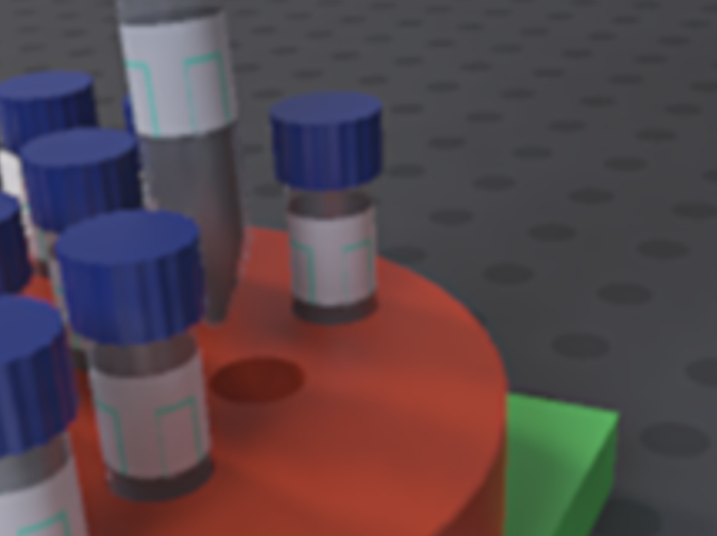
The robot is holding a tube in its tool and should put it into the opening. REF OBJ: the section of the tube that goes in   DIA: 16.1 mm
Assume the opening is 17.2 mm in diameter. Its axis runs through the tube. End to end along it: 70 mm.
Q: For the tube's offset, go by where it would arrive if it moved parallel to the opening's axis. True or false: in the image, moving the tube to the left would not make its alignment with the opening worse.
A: False
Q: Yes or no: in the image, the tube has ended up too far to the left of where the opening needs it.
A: Yes
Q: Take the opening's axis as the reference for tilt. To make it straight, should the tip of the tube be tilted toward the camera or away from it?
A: The tip should be tilted 4° away from the camera.
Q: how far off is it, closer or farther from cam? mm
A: farther, 5 mm
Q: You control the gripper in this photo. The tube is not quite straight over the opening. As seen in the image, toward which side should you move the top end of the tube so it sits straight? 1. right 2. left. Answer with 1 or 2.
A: 1
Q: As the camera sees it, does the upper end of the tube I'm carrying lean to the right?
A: No
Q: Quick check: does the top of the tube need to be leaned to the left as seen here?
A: No.
